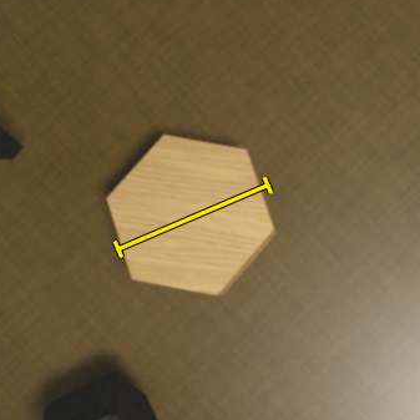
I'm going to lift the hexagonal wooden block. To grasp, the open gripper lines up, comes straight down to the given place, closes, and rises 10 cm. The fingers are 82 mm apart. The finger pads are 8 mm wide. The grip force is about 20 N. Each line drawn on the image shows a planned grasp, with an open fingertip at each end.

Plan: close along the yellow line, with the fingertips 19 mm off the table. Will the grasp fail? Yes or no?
No
